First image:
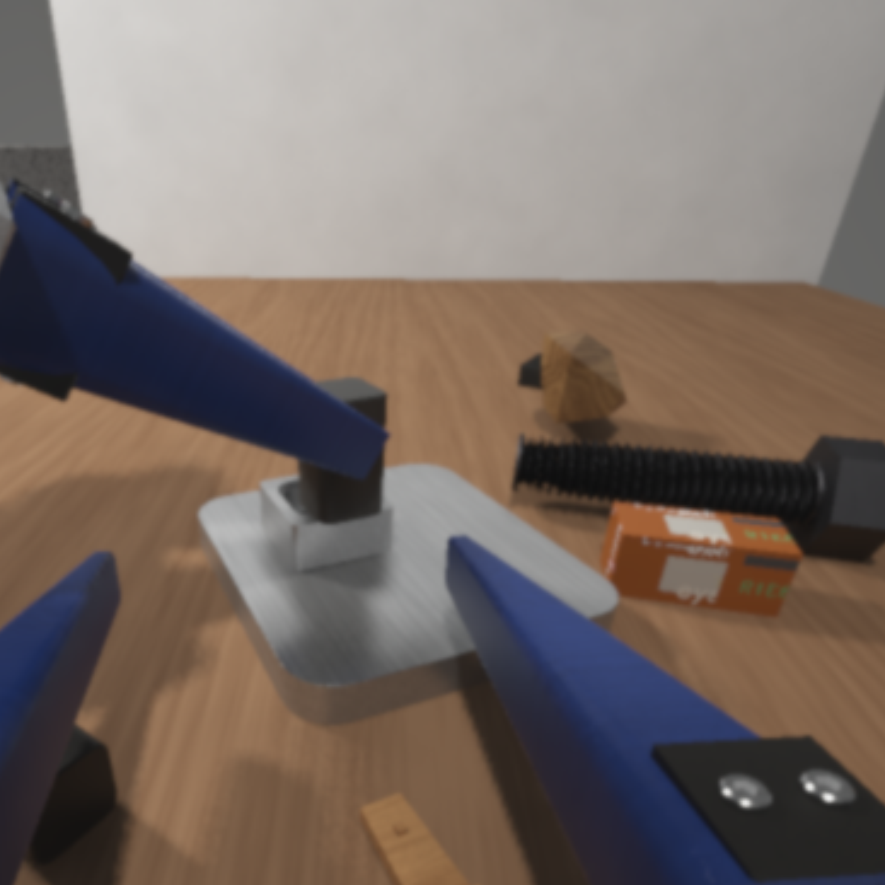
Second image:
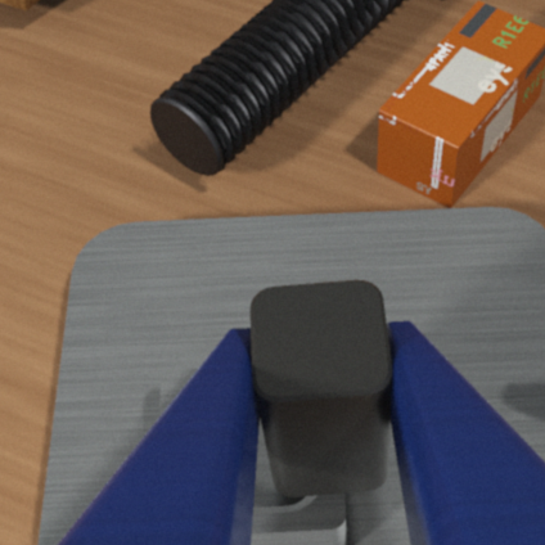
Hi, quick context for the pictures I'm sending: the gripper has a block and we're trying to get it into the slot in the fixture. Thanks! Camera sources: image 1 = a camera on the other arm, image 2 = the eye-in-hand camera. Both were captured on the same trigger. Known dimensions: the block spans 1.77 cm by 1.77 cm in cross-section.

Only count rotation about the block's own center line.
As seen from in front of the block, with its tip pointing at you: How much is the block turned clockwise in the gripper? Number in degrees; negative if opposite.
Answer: +2
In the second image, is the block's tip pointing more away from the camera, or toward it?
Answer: Away
